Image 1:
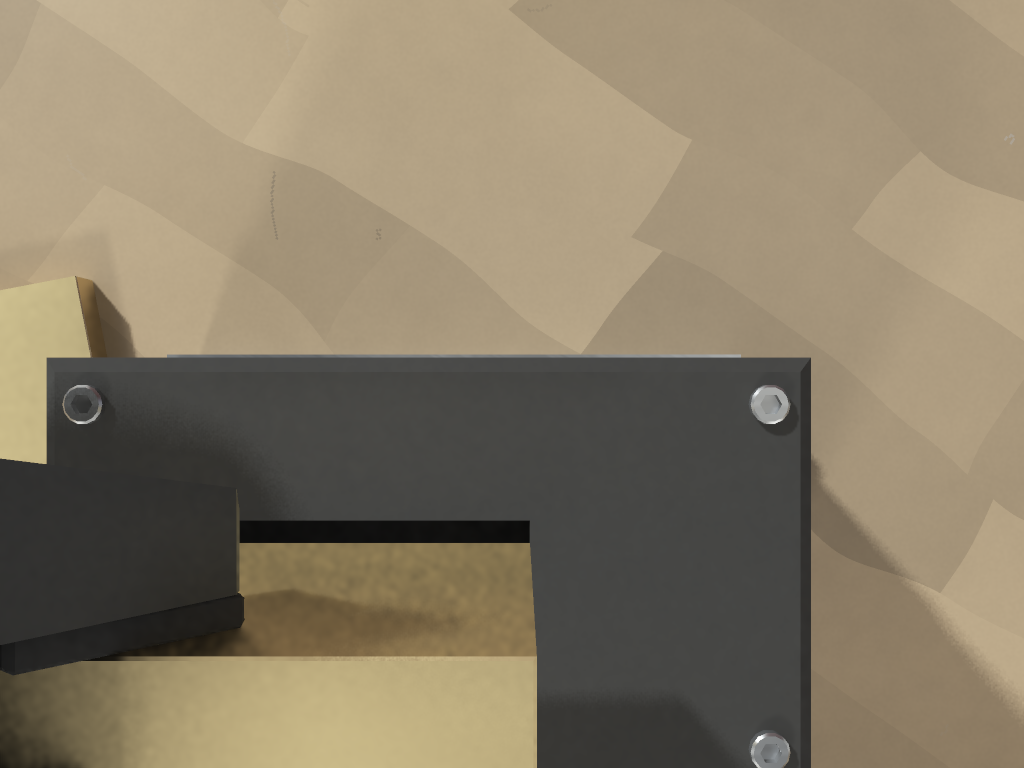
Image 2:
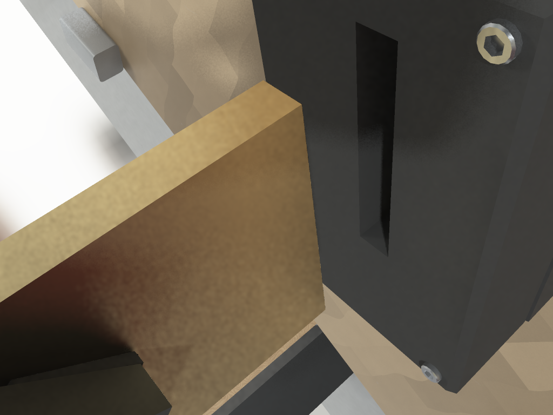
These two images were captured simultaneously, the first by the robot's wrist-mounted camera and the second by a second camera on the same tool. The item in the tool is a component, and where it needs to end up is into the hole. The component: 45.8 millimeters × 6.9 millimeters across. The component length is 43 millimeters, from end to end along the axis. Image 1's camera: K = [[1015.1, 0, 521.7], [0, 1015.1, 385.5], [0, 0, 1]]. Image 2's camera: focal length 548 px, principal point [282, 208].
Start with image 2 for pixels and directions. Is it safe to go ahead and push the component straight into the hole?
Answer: Yes. It's lined up and straight, so guide it straight in.
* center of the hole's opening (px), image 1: [332, 551]
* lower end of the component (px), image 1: [303, 577]
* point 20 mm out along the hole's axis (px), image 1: [294, 585]
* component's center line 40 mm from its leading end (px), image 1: [165, 699]
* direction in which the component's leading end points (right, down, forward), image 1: [0.00, 0.00, 1.00]
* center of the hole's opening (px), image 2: [374, 160]
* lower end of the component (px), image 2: [301, 215]
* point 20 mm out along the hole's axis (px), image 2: [279, 232]
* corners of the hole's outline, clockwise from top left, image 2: [355, 21], [398, 41], [388, 257], [359, 236]
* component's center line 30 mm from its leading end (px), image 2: [129, 345]
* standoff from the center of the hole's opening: 15.8 mm
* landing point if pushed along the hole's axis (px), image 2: [374, 160]
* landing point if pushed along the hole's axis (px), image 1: [332, 551]
